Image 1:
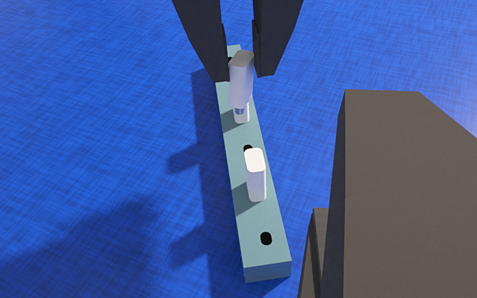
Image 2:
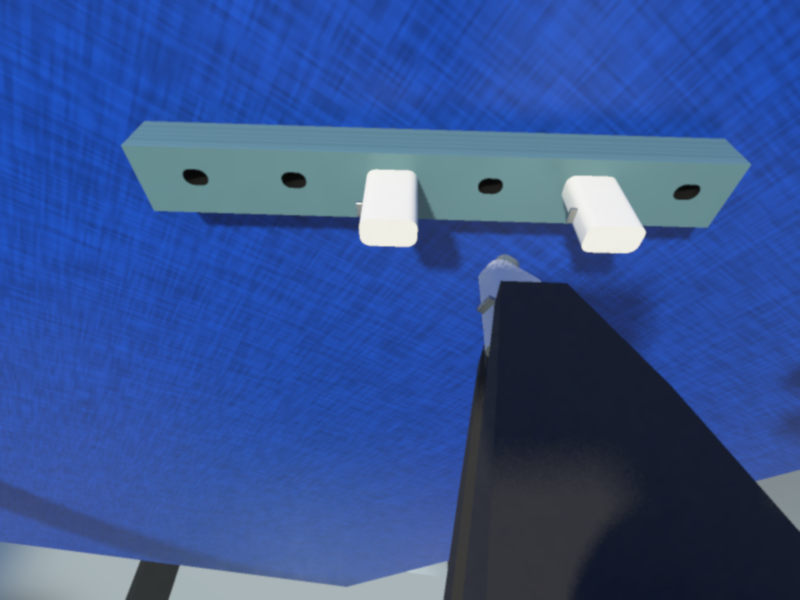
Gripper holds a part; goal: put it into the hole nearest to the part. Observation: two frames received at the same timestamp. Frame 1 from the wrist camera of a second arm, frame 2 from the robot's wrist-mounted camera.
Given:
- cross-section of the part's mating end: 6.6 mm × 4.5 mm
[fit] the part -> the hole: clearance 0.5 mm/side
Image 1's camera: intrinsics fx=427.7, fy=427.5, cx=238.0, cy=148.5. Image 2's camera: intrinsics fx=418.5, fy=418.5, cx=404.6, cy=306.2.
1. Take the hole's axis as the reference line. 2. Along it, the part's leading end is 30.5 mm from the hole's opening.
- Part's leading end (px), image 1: (240, 111)
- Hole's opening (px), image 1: (248, 149)
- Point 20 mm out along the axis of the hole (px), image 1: (246, 123)
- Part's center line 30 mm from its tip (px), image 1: (242, 60)
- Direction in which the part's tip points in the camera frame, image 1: [-0.03, 0.73, 0.68]
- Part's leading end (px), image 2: (506, 263)
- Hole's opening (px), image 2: (490, 186)
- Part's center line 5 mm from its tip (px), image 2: (509, 275)
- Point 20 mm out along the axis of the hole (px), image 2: (498, 228)
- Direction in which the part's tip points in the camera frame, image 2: [0.07, -0.68, 0.73]
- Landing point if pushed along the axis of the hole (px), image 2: (492, 194)
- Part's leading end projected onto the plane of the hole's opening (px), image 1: (243, 151)
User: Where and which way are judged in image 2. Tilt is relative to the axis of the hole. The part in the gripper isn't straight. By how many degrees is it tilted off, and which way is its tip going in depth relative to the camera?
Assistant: 6°, tip away from the camera
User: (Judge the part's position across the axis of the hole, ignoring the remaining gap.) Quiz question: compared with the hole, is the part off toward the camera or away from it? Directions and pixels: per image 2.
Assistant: Away from it
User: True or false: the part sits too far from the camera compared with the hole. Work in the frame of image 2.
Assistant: True
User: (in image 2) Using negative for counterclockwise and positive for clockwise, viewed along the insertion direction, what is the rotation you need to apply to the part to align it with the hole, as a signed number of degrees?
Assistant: -29°
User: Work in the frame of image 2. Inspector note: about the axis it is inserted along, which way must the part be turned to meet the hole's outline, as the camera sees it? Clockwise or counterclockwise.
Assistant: counterclockwise
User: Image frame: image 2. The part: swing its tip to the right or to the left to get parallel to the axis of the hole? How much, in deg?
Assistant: Left, 1°
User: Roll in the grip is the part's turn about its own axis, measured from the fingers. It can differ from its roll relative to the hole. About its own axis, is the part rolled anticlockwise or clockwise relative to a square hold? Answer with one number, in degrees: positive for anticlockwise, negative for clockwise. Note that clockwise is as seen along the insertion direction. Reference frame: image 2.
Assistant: -29
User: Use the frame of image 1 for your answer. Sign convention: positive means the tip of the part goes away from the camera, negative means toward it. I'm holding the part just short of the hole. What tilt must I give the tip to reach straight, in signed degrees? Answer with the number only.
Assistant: 4
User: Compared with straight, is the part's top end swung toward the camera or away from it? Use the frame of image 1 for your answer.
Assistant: The top end is swung away from the camera.
